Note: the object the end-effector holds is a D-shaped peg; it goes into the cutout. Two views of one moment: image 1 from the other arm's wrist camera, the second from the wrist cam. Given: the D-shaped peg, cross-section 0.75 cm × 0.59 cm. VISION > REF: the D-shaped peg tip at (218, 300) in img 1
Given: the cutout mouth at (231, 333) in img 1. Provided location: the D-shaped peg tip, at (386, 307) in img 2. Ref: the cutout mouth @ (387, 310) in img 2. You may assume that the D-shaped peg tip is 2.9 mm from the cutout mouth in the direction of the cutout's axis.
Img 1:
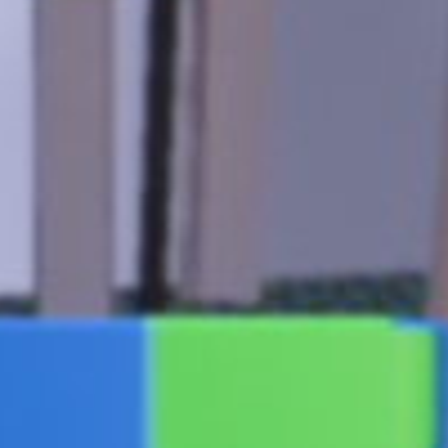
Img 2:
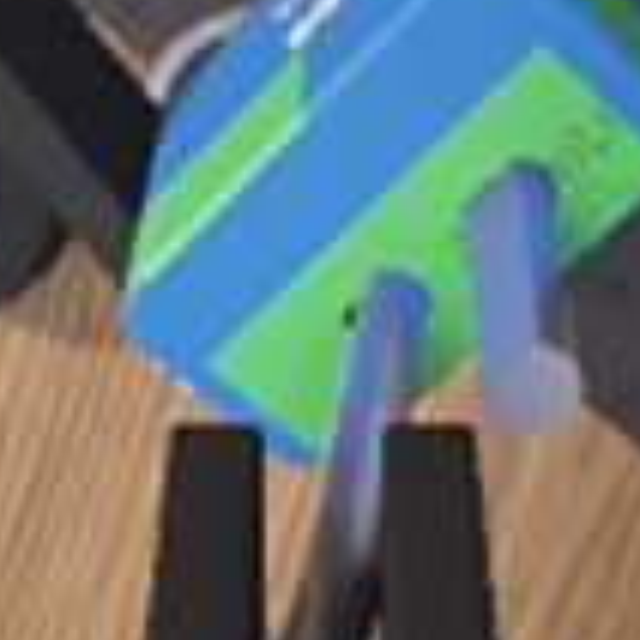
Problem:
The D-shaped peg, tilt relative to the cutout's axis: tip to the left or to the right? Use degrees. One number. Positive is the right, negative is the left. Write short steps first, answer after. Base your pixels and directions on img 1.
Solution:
Tip at (218, 300)
20 mm back along its center line: (226, 75)
If it were straight, that would be at (219, 79)
The difference has a component of 6.8 px to the right
At about 11.0 px/mm, that's 6.8 / 11.0 = 0.6 mm
Its rear end leans asin(0.6 / 20) = 2° that way, so its tip points to the left
So: -2

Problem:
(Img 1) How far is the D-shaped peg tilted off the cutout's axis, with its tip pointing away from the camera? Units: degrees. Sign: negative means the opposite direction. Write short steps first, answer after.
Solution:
Tip at (218, 300)
20 mm back along its center line: (226, 75)
If it were straight, that would be at (219, 79)
The difference has a component of 5.2 px nearer to the camera
At about 2.55 px/mm, that's 5.2 / 2.55 = 2.0 mm
Its rear end leans asin(2.0 / 20) = 6° that way, so its tip points further from the camera
So: 6

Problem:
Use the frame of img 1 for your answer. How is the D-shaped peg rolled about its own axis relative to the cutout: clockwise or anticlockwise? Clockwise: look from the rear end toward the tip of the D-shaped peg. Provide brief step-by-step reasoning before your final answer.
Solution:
Across its tip, its midline runs from (182, 299) to (253, 301)
Matched to the cutout, that would run from (178, 299) to (258, 301)
So it's rolled about 26° anticlockwise
So: anticlockwise
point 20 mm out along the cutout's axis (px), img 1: (232, 115)
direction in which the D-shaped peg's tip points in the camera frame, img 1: [-0.03, 0.98, 0.20]
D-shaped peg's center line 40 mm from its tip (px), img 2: (332, 552)
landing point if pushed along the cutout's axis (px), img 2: (386, 291)
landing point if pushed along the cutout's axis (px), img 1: (218, 332)

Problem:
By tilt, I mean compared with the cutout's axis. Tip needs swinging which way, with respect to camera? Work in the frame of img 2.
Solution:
Toward the camera.

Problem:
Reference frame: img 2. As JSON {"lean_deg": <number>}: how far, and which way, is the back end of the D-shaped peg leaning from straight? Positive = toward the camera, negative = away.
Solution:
{"lean_deg": 3}

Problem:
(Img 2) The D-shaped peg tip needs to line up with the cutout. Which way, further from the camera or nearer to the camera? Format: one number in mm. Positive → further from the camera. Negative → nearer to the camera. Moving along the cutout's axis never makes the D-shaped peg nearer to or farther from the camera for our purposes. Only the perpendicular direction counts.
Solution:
1.9

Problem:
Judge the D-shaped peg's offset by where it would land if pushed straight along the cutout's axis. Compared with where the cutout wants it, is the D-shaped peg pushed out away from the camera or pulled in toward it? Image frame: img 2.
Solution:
Pulled in
